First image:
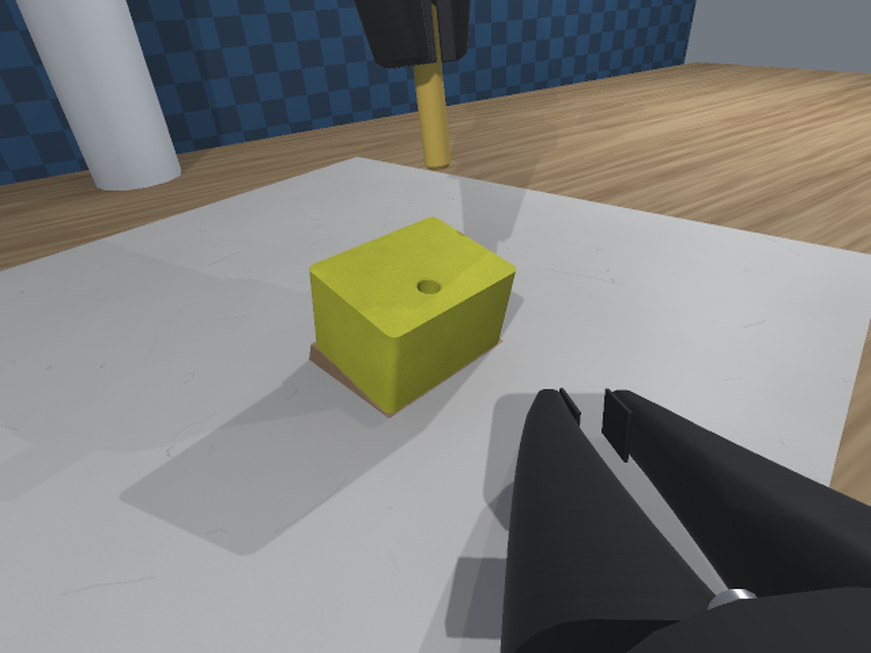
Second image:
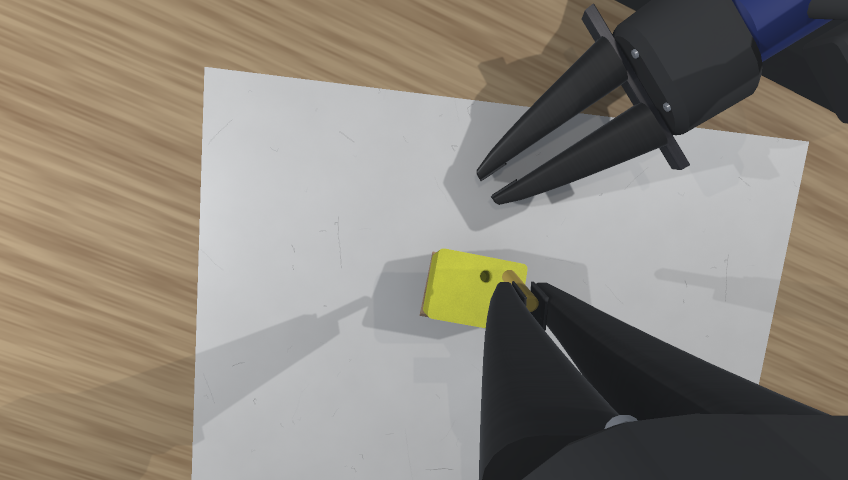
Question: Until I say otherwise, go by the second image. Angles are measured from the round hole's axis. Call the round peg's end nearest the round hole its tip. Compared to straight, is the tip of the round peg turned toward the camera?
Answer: No
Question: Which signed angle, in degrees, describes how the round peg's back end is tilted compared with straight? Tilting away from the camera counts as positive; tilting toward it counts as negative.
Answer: -7°
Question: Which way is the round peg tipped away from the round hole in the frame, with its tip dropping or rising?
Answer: rising
